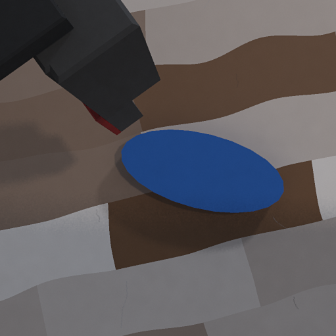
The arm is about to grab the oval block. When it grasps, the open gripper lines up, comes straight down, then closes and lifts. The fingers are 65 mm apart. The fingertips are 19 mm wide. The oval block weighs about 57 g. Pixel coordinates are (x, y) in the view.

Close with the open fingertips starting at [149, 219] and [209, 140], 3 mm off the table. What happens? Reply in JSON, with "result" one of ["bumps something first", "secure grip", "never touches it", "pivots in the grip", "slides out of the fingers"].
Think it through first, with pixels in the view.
Way in: a finger hits the oval block at [209, 134].
Answer: {"result": "bumps something first"}
